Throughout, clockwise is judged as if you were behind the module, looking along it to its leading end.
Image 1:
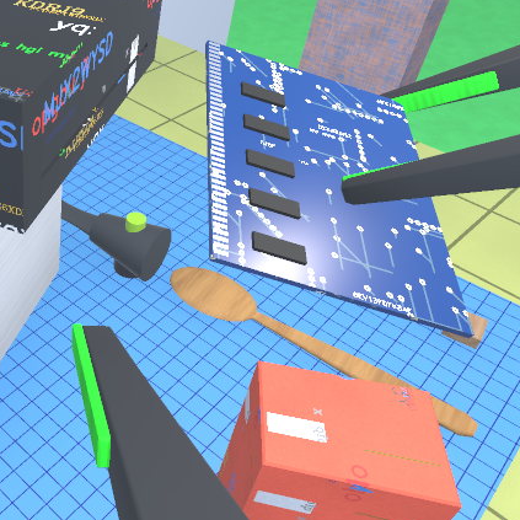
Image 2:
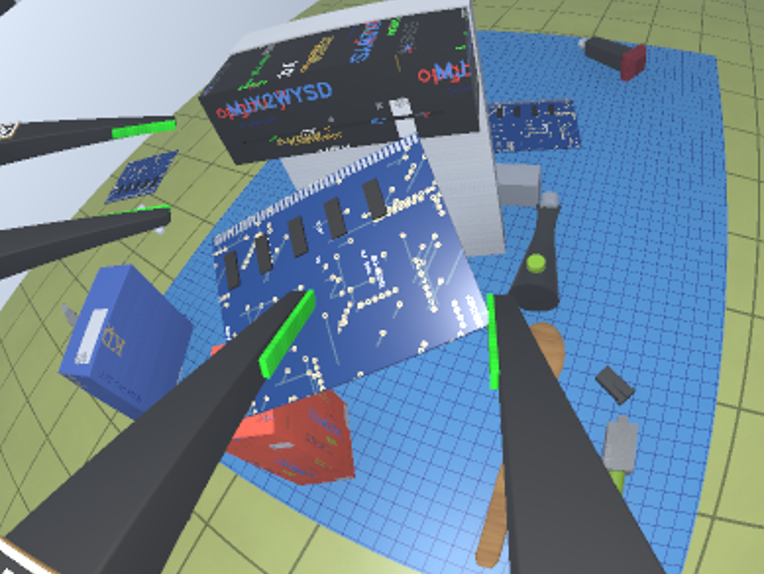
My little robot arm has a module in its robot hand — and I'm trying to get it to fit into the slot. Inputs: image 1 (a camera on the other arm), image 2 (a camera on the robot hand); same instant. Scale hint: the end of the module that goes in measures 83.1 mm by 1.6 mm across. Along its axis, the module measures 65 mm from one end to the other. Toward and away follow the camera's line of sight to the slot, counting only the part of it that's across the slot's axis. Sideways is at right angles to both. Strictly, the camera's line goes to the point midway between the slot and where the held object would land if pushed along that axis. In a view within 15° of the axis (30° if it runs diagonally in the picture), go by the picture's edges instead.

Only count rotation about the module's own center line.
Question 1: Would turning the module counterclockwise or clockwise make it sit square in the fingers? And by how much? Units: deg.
13 deg clockwise
